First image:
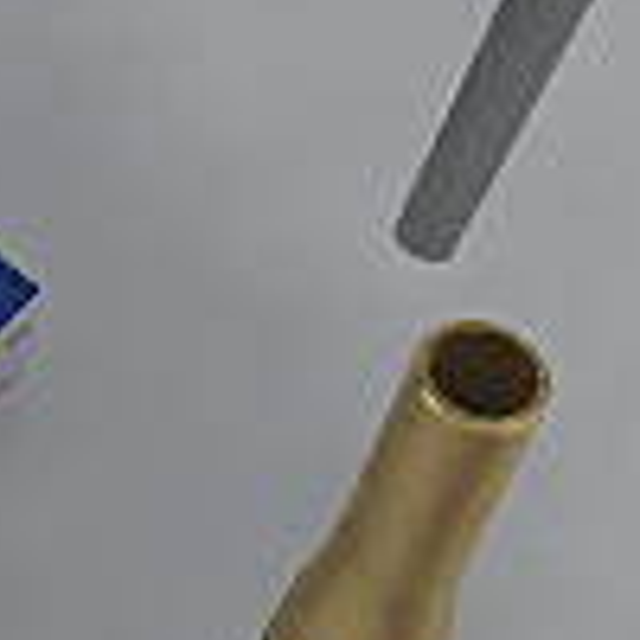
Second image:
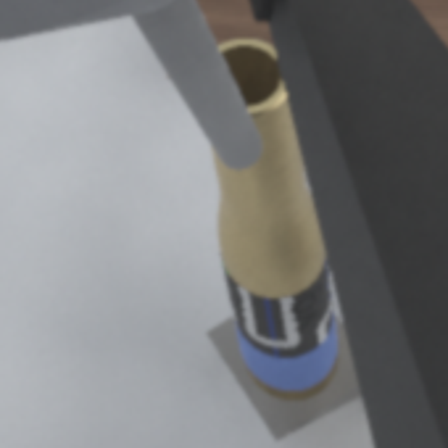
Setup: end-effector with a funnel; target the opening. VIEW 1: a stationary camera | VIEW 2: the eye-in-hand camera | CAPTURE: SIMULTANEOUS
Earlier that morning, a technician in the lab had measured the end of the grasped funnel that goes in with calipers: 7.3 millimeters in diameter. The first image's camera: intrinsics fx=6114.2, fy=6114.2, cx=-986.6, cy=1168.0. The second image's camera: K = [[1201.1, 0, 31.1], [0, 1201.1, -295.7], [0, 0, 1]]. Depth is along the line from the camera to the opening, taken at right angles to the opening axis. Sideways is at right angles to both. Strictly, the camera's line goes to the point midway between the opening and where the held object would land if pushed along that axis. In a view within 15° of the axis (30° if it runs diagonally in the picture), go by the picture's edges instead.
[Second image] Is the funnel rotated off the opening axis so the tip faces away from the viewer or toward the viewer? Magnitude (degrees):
away, 3.8°

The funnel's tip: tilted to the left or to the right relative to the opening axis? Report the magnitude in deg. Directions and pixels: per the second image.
right, 10.2°

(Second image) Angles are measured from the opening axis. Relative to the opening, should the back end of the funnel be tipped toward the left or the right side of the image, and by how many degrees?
Toward the right side, 10.2 degrees

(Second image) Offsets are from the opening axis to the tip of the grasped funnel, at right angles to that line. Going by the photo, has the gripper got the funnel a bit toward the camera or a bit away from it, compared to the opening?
A bit toward the camera, 12.9 mm.

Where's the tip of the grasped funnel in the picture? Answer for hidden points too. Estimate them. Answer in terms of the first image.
(424, 239)

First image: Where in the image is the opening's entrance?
(483, 373)

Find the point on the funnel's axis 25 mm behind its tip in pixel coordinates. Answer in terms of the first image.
(532, 26)

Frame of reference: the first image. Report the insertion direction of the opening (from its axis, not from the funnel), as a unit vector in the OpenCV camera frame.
[-0.08, 0.50, 0.86]

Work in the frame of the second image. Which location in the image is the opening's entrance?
(244, 75)

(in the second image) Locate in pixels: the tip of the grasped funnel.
(239, 147)

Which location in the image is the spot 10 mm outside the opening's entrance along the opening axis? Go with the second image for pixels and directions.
(236, 27)

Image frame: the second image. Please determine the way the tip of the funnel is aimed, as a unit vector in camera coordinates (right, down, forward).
[0.37, 0.71, 0.59]

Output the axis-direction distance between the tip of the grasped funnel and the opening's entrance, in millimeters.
3.3 mm

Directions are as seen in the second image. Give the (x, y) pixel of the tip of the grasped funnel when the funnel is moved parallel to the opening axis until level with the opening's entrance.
(242, 162)

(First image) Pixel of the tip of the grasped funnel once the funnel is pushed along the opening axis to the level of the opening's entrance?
(413, 262)

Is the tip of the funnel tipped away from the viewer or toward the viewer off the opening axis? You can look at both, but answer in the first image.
toward
